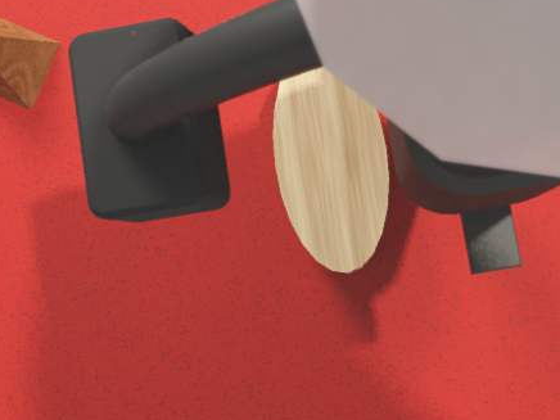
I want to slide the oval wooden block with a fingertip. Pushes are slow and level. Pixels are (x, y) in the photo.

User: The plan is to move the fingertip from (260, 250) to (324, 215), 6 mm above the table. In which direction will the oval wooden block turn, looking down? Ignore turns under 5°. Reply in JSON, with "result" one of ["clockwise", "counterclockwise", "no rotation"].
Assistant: {"result": "counterclockwise"}
